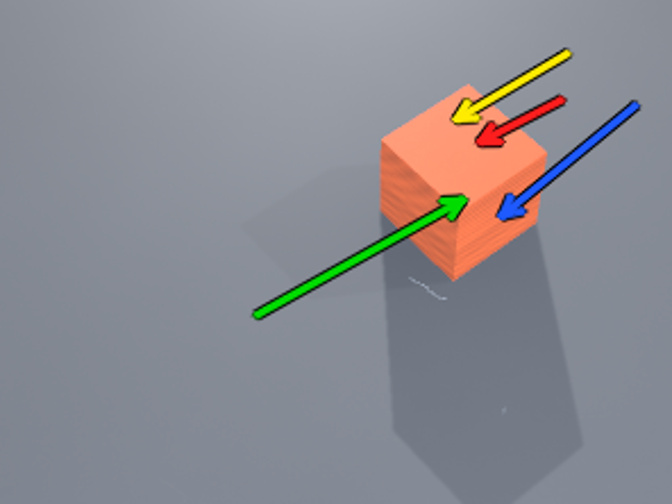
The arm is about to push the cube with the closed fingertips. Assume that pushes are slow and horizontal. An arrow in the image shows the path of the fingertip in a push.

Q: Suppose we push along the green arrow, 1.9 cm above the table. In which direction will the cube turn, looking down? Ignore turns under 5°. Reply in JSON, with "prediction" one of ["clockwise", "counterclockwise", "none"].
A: {"prediction": "counterclockwise"}
